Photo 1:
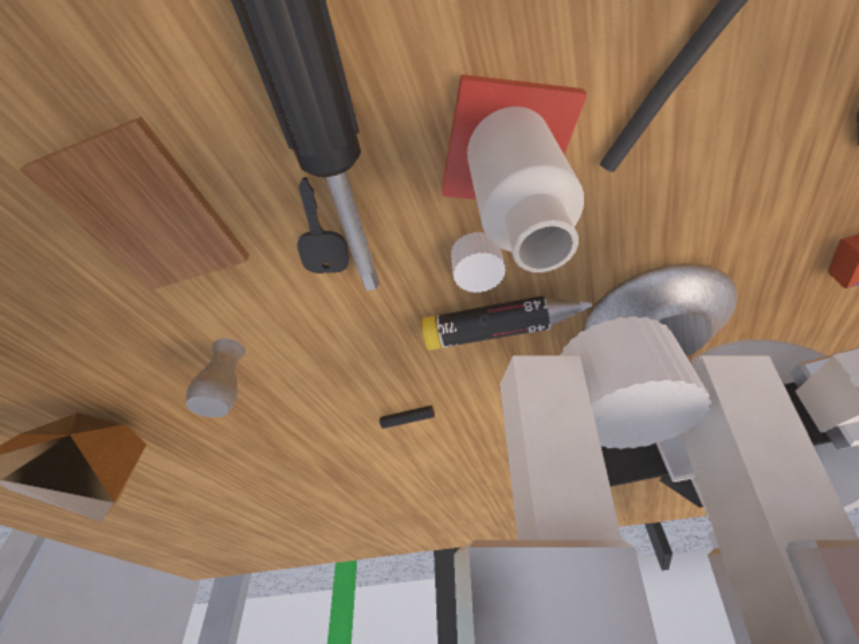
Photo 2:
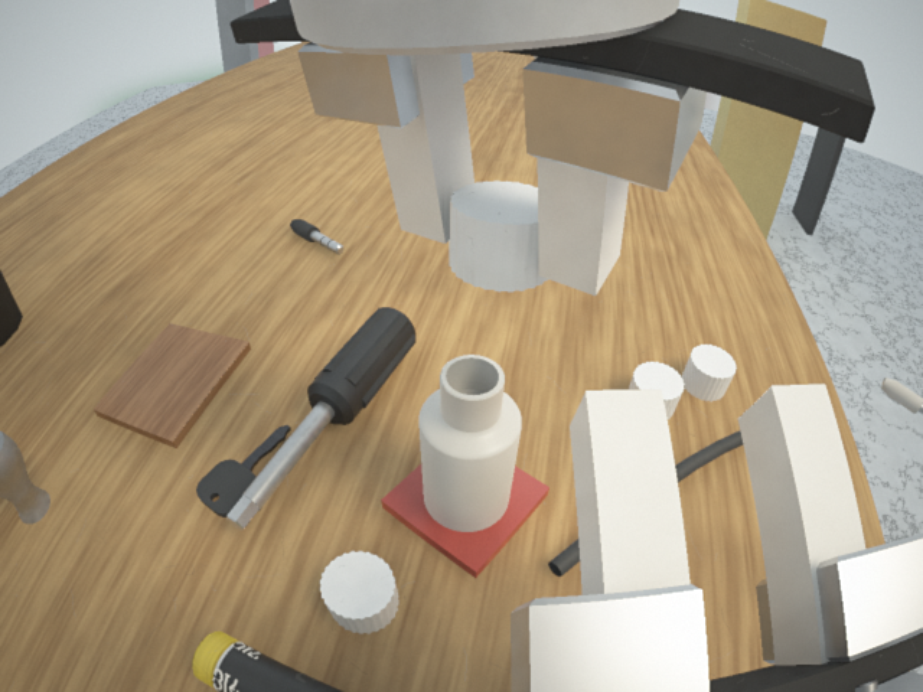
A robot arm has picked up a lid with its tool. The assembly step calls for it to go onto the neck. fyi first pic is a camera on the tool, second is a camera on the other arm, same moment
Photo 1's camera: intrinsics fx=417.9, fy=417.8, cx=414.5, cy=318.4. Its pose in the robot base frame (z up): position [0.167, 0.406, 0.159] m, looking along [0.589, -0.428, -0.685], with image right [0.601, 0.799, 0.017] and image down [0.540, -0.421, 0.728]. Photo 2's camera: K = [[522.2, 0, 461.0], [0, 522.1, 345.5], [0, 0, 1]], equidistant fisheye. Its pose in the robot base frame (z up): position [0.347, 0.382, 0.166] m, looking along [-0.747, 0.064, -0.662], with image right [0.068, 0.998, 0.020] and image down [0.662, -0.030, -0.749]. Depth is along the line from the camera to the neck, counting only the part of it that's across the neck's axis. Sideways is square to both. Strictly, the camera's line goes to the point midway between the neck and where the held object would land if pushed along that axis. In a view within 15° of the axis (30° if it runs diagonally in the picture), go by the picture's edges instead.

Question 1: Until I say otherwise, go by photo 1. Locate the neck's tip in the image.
(545, 248)
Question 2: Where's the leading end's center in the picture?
(614, 355)
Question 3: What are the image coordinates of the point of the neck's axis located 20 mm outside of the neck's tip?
(564, 298)
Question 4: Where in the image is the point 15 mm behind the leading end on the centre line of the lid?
(641, 416)
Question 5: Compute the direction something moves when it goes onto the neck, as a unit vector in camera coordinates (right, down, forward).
[-0.02, -0.73, 0.69]
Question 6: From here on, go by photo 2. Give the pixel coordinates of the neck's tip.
(472, 375)
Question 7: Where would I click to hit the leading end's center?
(501, 263)
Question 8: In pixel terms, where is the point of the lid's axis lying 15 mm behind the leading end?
(505, 202)
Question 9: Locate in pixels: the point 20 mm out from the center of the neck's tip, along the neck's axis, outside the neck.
(475, 318)
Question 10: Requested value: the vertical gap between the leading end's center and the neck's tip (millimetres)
38 mm
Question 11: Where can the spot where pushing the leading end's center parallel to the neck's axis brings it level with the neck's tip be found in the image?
(491, 383)
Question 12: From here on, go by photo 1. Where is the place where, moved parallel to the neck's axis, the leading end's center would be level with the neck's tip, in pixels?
(566, 246)
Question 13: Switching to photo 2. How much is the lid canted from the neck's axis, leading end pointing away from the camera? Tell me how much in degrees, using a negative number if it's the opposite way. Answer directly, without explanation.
-2
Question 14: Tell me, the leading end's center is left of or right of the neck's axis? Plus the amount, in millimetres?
right, 5 mm
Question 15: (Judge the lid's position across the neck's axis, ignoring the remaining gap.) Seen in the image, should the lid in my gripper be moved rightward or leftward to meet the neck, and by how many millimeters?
Leftward, 5 mm
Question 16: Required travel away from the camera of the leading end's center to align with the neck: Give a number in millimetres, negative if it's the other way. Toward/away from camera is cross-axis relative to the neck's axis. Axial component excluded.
2
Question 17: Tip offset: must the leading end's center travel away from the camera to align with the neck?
yes
